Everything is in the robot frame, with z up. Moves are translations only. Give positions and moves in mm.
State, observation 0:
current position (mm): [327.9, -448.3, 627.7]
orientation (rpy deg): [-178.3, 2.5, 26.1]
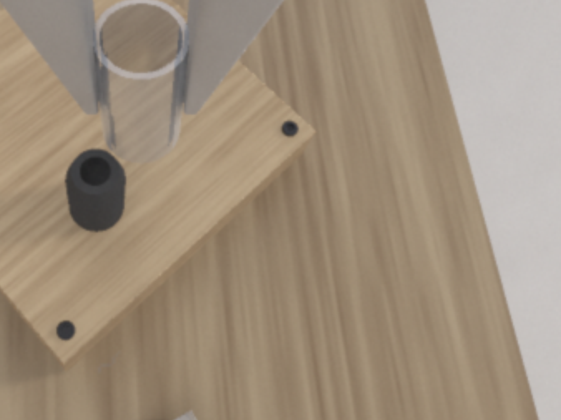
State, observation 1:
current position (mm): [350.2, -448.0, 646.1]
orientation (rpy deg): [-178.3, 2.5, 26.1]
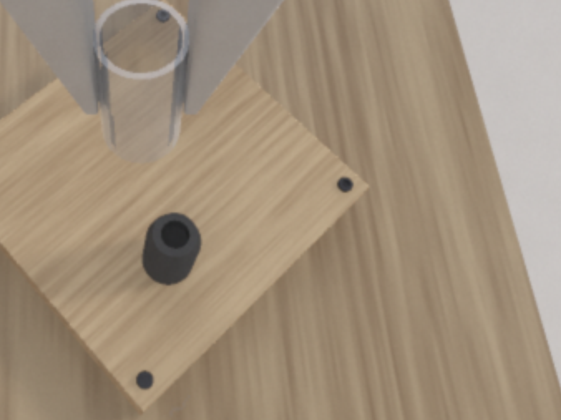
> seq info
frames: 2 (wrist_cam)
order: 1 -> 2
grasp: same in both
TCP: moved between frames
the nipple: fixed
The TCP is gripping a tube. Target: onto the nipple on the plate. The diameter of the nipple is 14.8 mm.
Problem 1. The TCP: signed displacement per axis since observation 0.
[22.3, 0.3, 18.4]
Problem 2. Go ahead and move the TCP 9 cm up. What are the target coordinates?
[350.2, -448.0, 736.1]
